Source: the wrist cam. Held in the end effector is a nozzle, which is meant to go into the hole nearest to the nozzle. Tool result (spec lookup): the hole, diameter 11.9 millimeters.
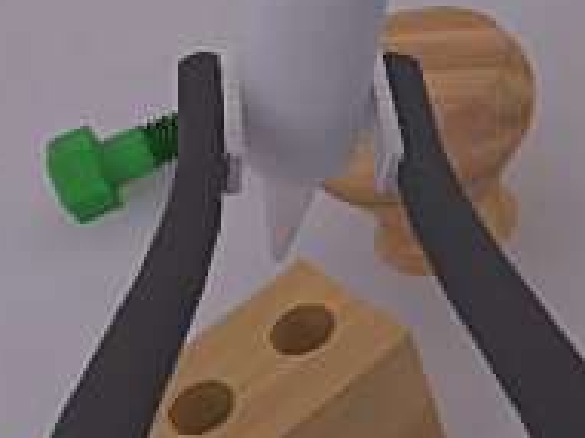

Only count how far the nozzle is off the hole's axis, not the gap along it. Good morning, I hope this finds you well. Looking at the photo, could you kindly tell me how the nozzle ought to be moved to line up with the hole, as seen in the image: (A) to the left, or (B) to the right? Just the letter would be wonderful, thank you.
A
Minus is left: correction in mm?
-1.1 mm
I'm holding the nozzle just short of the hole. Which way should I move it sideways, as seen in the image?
Left.
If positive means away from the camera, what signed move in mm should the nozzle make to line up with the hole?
-3.1 mm
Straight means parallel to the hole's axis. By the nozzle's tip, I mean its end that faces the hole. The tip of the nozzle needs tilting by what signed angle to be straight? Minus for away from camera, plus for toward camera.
+20°
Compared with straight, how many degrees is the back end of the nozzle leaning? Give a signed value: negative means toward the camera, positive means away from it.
-20°
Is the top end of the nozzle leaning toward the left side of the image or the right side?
Right side
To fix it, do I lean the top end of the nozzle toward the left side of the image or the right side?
Left side
